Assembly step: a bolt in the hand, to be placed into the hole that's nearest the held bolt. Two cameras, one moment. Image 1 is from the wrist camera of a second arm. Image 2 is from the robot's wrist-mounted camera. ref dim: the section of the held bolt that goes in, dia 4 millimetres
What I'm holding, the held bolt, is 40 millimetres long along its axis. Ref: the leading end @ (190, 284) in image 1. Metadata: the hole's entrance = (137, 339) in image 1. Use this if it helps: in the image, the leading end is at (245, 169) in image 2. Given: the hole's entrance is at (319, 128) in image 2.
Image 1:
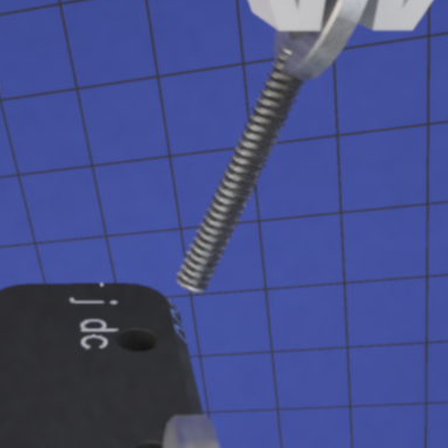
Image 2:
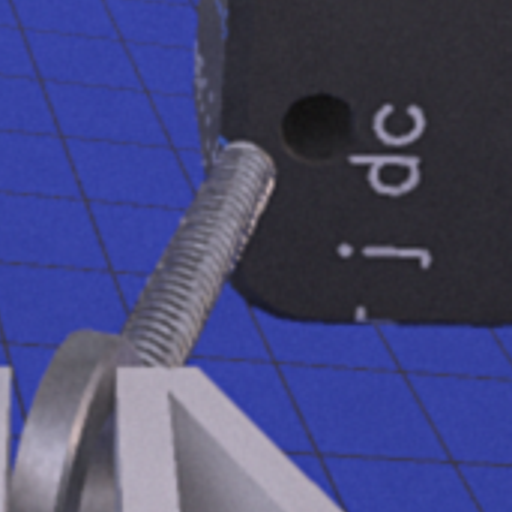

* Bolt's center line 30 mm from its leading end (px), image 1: (306, 34)
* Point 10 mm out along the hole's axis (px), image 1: (139, 268)
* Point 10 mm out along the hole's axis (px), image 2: (339, 206)
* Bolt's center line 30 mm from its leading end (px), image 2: (98, 454)
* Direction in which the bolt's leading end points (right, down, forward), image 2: [0.30, -0.30, 0.91]
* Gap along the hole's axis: 9 mm
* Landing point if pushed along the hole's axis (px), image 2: (233, 104)
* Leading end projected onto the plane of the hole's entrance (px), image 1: (185, 346)
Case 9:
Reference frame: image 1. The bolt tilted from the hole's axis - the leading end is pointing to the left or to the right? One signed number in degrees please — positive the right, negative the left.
-19
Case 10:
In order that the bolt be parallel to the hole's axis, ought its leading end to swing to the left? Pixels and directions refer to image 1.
No
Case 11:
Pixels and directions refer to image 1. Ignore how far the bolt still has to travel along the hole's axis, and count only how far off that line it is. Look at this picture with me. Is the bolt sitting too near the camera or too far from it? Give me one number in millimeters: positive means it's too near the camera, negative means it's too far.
+1 mm
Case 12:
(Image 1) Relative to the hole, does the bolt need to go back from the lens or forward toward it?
Back from the lens, 1 mm.
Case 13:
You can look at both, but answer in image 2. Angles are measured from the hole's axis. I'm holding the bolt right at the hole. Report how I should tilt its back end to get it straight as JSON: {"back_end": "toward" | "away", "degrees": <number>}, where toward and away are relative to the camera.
{"back_end": "away", "degrees": 5}
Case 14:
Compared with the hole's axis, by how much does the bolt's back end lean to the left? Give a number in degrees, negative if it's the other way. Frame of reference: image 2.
18
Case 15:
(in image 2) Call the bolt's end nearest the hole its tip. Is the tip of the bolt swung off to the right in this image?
Yes.
